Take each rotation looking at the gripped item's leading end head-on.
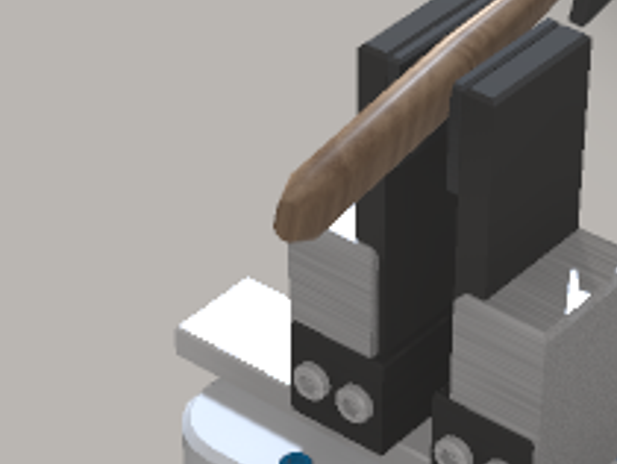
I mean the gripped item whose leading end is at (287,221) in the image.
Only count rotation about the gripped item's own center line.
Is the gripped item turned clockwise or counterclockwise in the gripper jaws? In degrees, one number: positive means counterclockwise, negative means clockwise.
-10
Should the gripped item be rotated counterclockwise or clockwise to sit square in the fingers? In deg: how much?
Counterclockwise, 10°
